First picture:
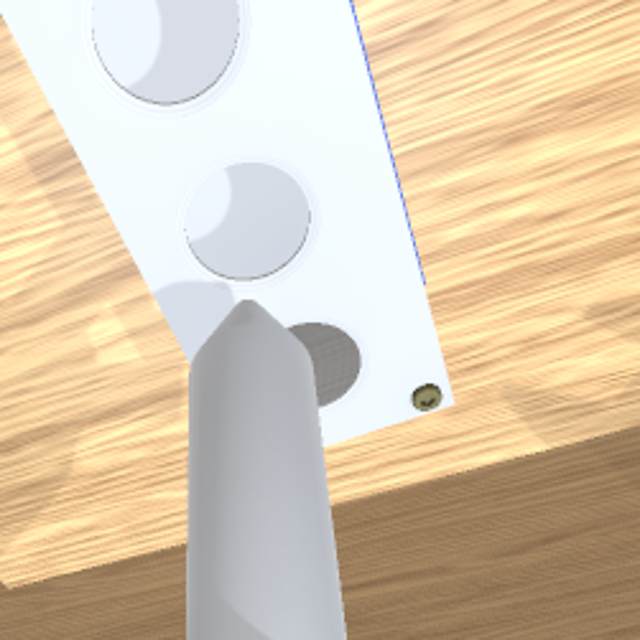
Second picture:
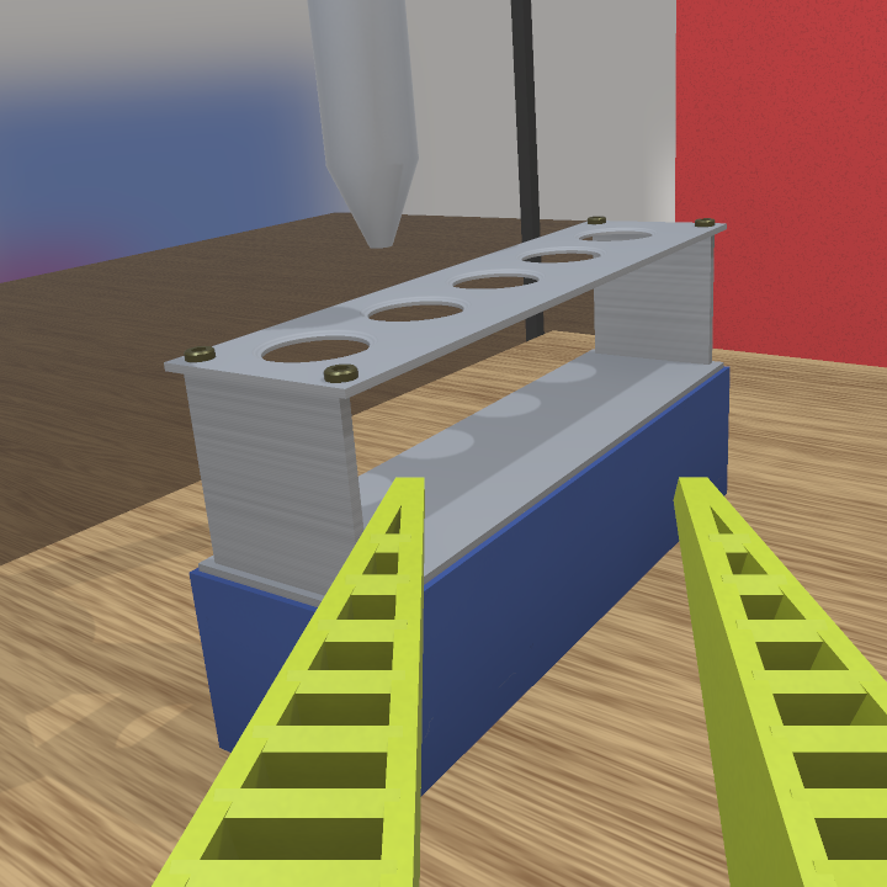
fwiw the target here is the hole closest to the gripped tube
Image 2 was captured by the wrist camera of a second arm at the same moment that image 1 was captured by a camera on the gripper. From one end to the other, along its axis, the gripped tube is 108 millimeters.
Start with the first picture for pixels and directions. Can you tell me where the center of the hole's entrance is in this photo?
[247, 227]
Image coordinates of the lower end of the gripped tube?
[247, 312]
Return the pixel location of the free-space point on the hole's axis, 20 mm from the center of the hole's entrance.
[253, 286]
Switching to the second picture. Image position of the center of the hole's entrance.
[415, 308]
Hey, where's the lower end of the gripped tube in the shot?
[381, 246]
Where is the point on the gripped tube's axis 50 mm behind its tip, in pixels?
[358, 21]
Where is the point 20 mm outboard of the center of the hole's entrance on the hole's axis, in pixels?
[408, 226]
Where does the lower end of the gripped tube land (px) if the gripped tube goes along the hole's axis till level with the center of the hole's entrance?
[387, 313]
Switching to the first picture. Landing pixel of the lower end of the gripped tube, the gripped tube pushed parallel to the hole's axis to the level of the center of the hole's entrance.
[243, 264]
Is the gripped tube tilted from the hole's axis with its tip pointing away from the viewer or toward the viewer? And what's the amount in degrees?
0 degrees
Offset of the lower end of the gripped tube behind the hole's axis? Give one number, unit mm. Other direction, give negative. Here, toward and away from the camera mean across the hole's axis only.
8
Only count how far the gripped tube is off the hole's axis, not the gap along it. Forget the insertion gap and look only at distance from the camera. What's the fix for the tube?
Move it toward the camera.
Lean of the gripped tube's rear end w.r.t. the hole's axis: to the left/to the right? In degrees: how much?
left, 1 degree
